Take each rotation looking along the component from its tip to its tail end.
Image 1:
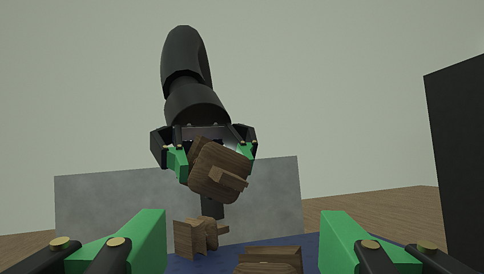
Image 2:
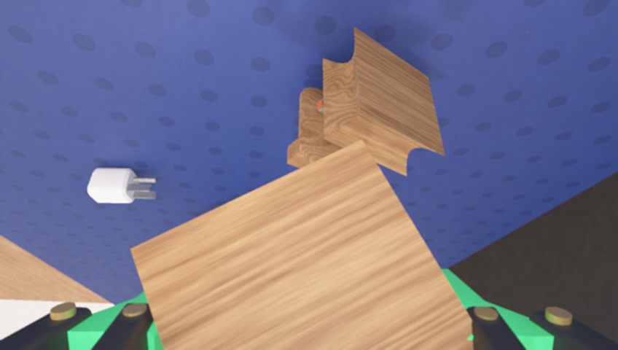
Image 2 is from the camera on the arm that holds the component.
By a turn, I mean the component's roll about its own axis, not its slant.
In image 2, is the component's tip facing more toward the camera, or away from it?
Away
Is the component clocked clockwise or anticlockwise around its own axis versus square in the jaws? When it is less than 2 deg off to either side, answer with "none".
Clockwise
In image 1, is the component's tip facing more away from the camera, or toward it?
Toward
